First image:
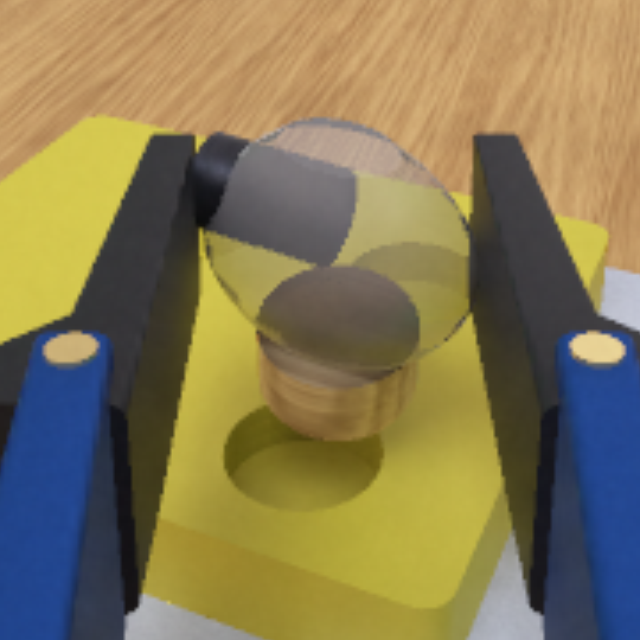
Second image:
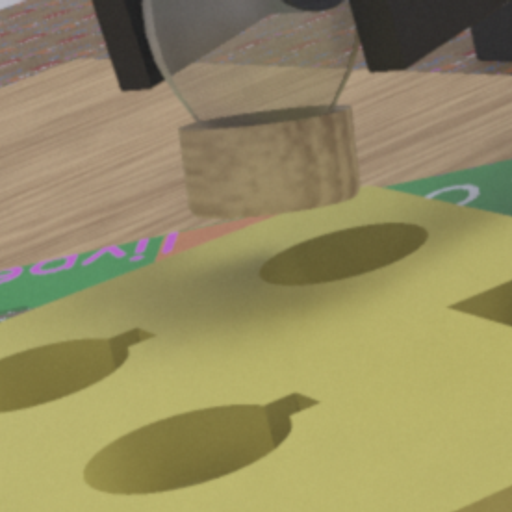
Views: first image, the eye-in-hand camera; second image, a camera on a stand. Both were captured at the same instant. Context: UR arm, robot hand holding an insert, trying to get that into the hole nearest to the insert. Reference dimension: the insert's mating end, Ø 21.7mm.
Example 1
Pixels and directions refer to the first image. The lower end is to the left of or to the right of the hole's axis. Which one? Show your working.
Lower end at [338, 378], hole at [303, 451]
Gap along the axis ≈ 8.4 mm
Pushed straight in, it lands at [338, 426]
Its miss has a component of 34.8 px to the right
Scale that way ≈ 7.22 px/mm
Offset = 34.8 / 7.22 = 4.8 mm
=> right

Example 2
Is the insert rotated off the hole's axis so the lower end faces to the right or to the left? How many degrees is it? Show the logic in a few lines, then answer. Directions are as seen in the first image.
Lower end at [338, 378]
30 mm back along its center line: [338, 217]
If it were straight, that would be at [338, 190]
The difference has a component of 0.6 px to the left
At about 7.96 px/mm, that's 0.6 / 7.96 = 0.1 mm
Its top leans asin(0.1 / 30) = 0° that way
=> 0°

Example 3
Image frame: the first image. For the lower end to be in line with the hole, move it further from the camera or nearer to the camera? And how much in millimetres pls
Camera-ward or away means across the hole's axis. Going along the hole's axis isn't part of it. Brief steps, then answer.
The first image: lower end at [338, 378], hole at [303, 451]
The second image: lower end at [275, 204], hole at [343, 253]
Let g be the gap along the axis, d the offset away from the first image's camera, and s the offset to the right in the first image
s ≈ 4.8 mm
In the first image it looks 9.4 mm out along the axis: 0.74 g + 0.67 d - 0.01 s = 9.4
In the second image it looks 7.9 mm out along the axis: 0.96 g - 0.21 d + 0.18 s = 7.9
Solving: g = 8.4 mm, d = 4.8 mm
=> nearer, 4.8 mm

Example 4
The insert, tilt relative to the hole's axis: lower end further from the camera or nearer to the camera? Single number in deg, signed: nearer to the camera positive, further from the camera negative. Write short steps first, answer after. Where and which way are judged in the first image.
If it were straight, the insert would be seen about 51° from end-on
It's seen about 40° from end-on
Its top leans 51 - 40 = 11° nearer to the camera, so its lower end points further from the camera
=> -11

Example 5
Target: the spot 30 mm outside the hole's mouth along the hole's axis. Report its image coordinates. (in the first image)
[300, 267]

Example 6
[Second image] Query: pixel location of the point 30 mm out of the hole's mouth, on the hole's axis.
[287, 23]

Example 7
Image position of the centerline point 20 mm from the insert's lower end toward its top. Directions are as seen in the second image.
[255, 43]

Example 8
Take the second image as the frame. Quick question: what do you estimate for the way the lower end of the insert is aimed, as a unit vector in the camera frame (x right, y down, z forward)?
[0.13, 0.97, 0.21]

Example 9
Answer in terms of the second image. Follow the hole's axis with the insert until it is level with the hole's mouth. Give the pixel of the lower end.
[291, 267]

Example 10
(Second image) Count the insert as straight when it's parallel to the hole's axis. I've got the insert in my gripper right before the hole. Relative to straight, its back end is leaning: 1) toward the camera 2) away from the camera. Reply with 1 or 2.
2

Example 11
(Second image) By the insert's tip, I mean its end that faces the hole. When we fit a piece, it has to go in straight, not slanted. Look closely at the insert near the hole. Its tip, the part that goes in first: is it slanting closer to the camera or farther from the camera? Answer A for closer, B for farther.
A

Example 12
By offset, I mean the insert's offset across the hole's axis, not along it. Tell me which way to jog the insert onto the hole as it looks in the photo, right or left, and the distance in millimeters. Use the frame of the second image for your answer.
Right, 6.8 millimeters

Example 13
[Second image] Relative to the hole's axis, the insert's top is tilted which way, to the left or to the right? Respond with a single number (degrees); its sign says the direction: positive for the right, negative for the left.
7

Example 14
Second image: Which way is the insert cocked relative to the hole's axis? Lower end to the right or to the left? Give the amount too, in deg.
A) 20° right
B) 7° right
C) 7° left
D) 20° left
C
